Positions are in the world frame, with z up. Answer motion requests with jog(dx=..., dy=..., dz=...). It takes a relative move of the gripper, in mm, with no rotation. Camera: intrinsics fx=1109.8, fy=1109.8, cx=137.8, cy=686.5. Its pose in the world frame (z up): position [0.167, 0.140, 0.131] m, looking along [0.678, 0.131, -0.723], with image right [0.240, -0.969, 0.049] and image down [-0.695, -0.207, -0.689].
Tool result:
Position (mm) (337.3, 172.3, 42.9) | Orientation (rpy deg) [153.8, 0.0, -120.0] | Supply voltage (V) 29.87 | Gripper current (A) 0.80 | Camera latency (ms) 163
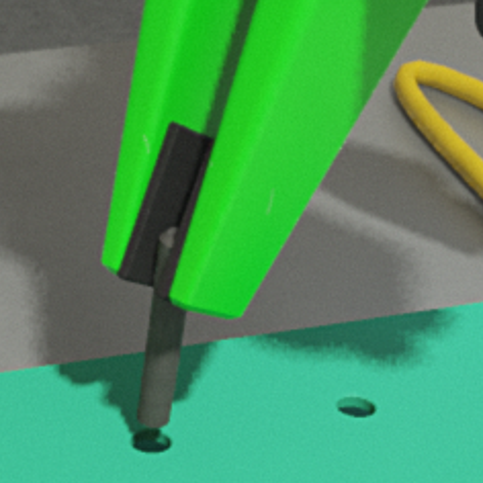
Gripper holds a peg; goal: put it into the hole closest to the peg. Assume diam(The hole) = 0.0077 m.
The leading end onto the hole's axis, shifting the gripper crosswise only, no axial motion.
jog(dx=-0.3, dy=0.0, dz=0.0)

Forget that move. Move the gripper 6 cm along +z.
jog(dx=0.0, dy=0.0, dz=60.0)
